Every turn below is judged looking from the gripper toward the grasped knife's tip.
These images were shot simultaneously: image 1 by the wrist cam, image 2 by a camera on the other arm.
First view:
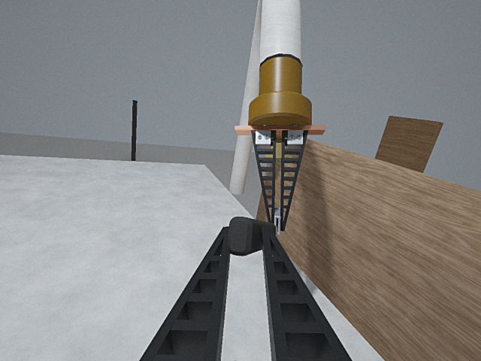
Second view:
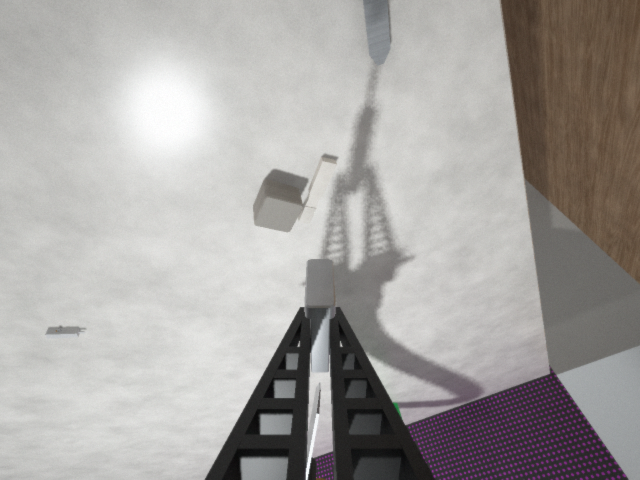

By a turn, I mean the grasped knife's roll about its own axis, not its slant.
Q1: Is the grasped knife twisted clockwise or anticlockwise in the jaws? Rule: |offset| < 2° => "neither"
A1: Clockwise
